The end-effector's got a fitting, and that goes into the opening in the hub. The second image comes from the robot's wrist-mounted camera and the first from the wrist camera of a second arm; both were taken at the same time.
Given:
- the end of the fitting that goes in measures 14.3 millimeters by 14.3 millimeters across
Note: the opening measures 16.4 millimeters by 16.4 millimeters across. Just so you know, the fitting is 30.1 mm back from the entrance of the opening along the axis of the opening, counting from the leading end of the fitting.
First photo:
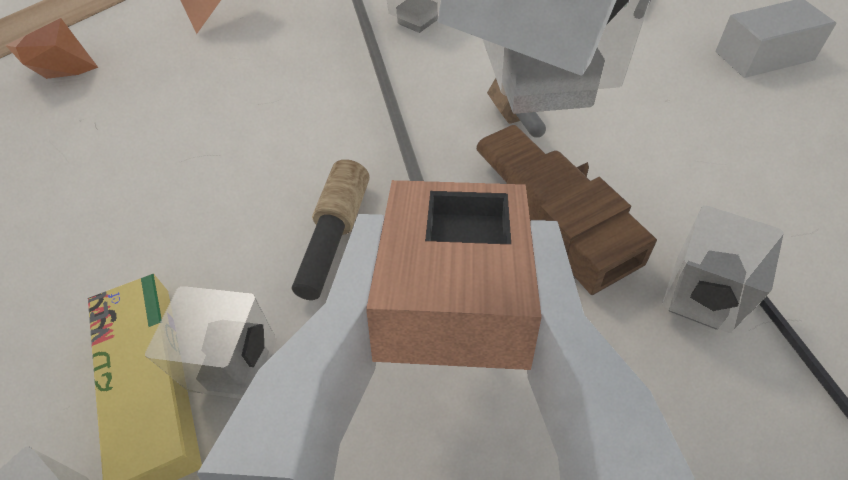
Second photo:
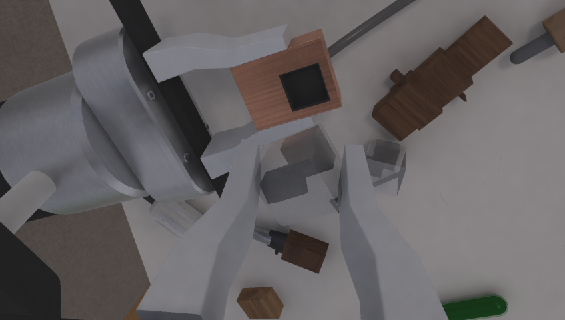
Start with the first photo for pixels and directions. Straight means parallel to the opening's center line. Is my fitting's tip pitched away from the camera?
Yes.
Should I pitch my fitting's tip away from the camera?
No.
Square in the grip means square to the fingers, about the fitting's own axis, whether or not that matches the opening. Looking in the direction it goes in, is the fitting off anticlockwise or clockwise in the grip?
anticlockwise
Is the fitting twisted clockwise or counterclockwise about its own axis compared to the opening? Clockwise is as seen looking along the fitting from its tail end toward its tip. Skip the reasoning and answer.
counterclockwise
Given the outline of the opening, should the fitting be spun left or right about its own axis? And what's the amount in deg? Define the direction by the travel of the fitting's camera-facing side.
left, 10°
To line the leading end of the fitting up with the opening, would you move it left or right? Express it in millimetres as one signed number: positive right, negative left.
-12
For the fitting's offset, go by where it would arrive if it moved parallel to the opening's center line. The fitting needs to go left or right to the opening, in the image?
Left
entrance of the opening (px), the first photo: (468, 216)
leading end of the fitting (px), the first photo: (542, 88)
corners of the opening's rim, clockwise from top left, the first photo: (433, 192), (504, 195), (507, 242), (428, 239)
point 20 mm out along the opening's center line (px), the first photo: (473, 135)
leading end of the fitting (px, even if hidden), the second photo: (310, 145)
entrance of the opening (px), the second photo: (304, 88)
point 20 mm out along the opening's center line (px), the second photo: (301, 107)
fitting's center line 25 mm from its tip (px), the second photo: (297, 186)
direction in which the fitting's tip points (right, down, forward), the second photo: [0.24, -0.55, 0.80]
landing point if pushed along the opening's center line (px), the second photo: (313, 112)
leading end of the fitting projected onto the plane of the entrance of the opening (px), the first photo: (523, 217)
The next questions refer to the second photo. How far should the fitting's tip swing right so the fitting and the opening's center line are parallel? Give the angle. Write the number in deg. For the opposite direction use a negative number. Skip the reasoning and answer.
-7
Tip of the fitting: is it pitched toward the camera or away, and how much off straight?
Toward, 3°
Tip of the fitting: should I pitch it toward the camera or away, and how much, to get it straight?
Away, 3°
